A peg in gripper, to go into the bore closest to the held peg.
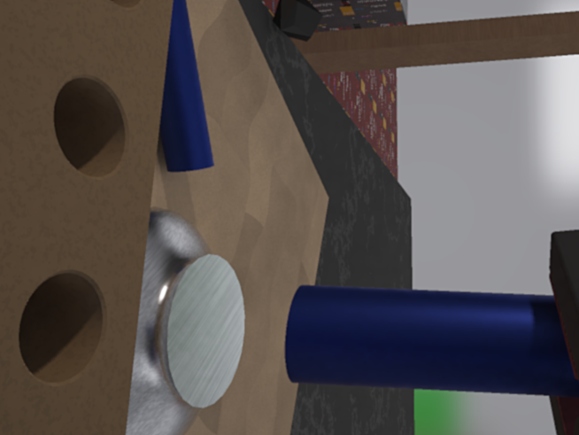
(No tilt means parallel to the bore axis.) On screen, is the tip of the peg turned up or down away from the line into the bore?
up
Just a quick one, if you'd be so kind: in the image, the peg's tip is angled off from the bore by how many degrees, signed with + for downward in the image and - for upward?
-3.4°
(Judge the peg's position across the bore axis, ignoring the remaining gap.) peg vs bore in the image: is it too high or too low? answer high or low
low
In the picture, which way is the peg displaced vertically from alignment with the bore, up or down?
Down
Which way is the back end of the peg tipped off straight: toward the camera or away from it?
The back end is tipped away from the camera.
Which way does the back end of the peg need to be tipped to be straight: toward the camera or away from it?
The back end needs to be tipped toward the camera.
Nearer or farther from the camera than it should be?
farther
